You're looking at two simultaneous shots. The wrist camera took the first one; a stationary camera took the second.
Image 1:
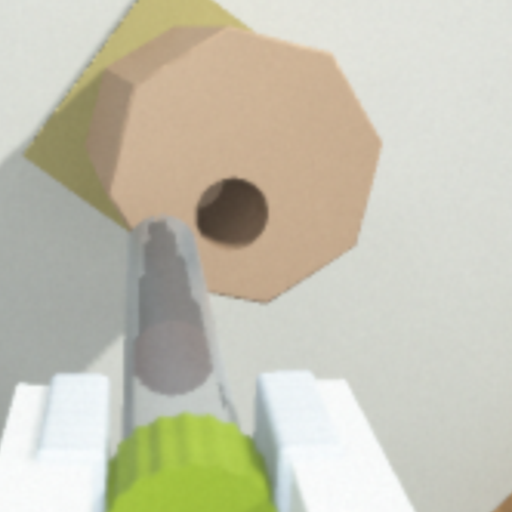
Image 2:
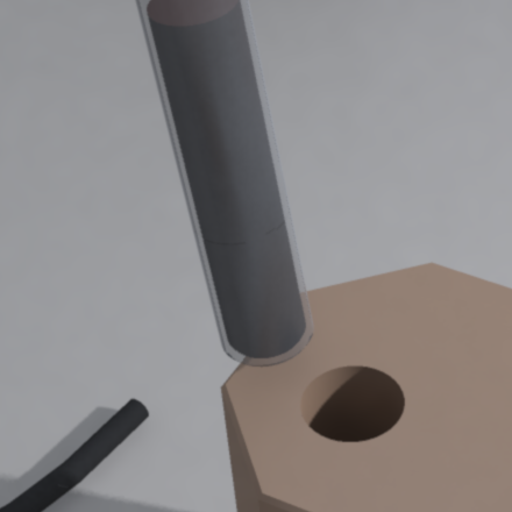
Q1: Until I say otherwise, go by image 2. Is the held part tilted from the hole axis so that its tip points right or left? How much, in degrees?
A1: right, 5.4°
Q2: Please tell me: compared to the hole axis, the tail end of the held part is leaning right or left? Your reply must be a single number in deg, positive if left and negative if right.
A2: +5.4
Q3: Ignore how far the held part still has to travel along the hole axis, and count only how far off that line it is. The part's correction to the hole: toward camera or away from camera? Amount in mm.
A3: Toward camera, 11.5 mm.
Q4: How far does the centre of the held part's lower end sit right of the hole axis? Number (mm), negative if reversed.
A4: -12.1
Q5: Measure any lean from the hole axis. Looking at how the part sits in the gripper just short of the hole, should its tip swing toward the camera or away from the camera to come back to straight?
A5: Its tip should swing 4.1° away from the camera.
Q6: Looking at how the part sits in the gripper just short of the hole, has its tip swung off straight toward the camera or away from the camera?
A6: Its tip has swung 4.1° toward the camera.
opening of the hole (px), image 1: (232, 214)
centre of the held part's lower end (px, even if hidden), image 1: (161, 247)
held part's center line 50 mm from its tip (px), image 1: (170, 335)
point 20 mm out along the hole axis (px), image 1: (253, 234)
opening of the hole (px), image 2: (352, 403)
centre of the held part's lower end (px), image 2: (268, 338)
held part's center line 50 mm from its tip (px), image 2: (206, 64)
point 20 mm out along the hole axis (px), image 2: (347, 308)
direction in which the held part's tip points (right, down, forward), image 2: [0.08, 0.78, 0.62]
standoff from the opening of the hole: 4.0 mm
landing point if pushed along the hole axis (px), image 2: (270, 356)
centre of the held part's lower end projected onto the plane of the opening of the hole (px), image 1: (158, 242)
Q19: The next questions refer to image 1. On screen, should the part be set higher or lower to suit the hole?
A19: higher
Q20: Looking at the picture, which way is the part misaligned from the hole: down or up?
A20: Down
